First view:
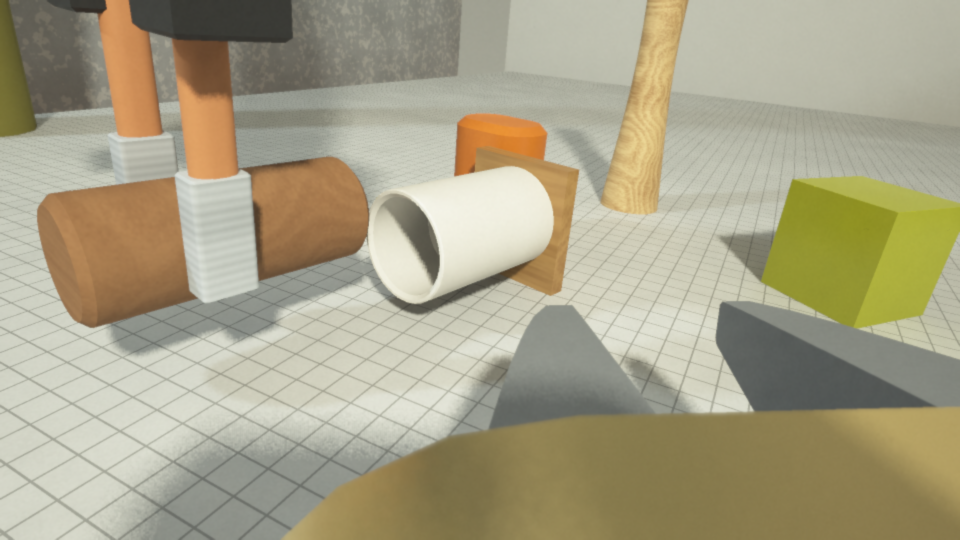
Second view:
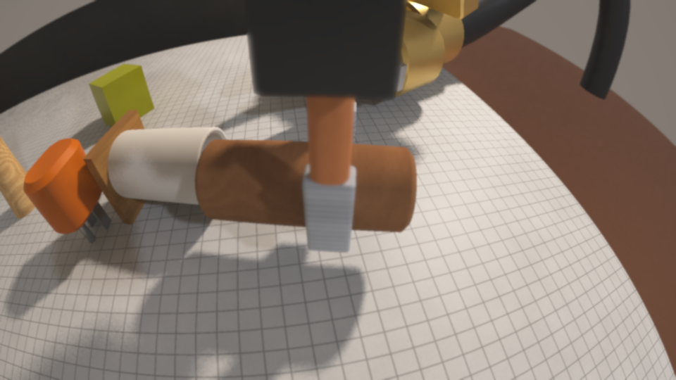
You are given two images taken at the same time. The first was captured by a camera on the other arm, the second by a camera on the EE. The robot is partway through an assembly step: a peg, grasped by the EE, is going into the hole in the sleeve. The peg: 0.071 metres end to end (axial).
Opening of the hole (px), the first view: (401, 247)
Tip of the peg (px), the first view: (342, 205)
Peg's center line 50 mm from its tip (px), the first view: (164, 242)
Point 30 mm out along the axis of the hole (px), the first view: (312, 274)
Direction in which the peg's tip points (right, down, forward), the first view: [0.67, -0.25, 0.70]
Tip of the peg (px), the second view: (211, 179)
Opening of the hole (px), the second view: (216, 166)
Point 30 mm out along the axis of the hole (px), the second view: (281, 169)
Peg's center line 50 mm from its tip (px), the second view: (347, 186)
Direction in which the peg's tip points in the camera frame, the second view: [-1.00, -0.06, 0.02]
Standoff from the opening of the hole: 7.7 mm
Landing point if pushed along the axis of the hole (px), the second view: (194, 178)
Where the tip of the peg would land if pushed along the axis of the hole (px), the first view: (363, 201)
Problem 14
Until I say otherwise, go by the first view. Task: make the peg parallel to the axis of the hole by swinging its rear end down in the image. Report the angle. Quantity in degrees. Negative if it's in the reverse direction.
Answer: 0.0
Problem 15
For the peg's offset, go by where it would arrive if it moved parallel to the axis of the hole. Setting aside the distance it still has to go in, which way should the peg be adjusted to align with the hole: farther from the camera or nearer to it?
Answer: Nearer
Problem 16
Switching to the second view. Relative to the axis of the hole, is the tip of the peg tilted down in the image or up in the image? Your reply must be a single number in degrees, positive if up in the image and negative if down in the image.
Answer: 0.0
